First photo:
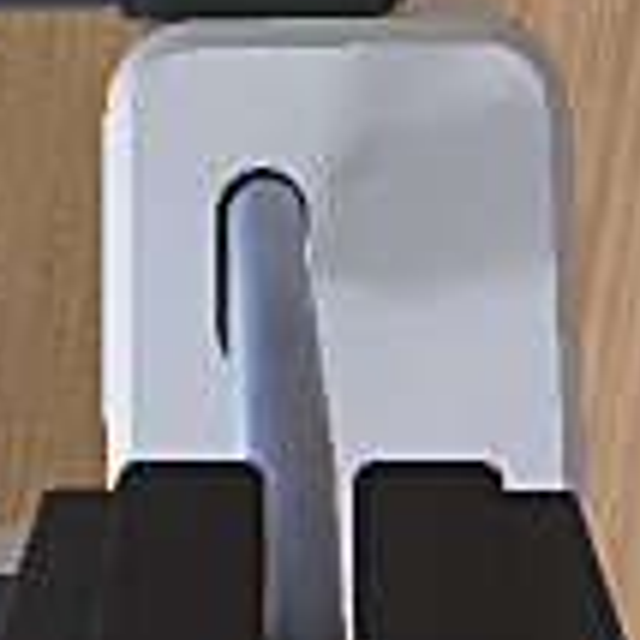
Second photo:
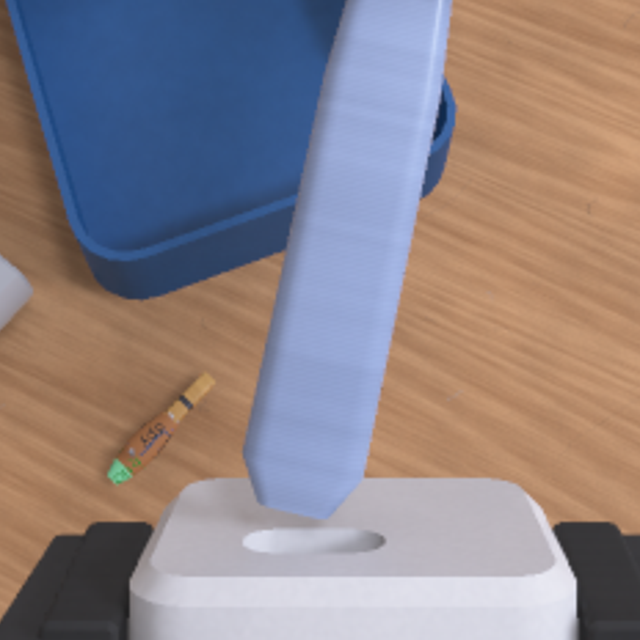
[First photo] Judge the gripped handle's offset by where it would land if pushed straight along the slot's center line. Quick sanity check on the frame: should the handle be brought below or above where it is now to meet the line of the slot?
Below
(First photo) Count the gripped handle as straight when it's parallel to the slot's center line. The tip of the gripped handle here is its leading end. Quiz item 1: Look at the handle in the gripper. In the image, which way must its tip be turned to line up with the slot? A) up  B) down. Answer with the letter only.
B
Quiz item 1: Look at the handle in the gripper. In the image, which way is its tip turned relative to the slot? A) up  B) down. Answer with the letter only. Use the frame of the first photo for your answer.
A
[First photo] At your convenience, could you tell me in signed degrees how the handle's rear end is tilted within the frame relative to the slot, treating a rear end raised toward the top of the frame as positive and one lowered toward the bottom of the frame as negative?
-12°
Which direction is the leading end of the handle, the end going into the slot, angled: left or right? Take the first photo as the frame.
left
